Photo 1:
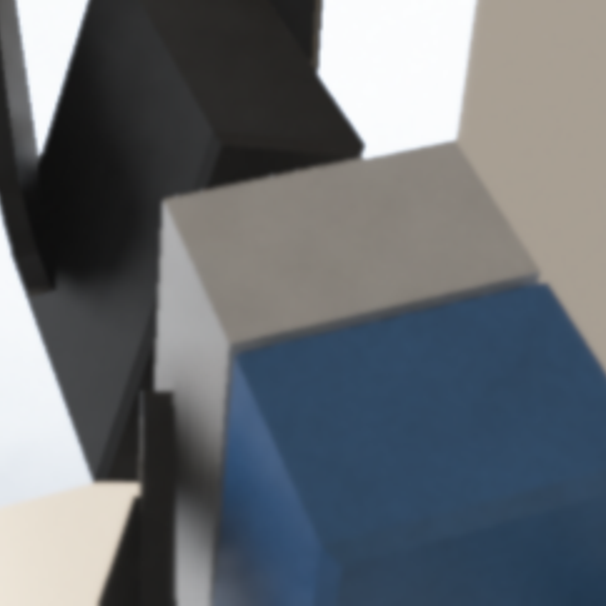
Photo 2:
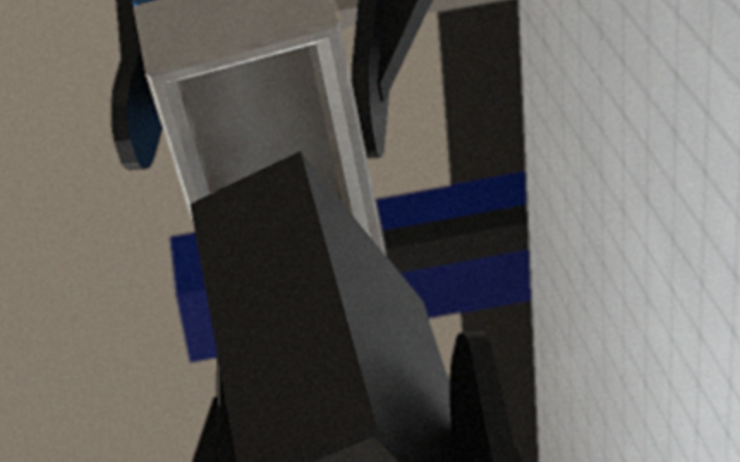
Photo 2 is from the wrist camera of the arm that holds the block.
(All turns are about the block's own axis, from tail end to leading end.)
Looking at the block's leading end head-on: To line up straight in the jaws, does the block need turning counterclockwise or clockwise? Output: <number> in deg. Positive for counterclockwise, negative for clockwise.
31

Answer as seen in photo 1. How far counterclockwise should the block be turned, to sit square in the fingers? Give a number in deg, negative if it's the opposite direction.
31

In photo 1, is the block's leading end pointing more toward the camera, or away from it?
toward

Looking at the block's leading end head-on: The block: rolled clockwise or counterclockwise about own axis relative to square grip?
clockwise

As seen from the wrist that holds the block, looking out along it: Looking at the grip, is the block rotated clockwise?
no
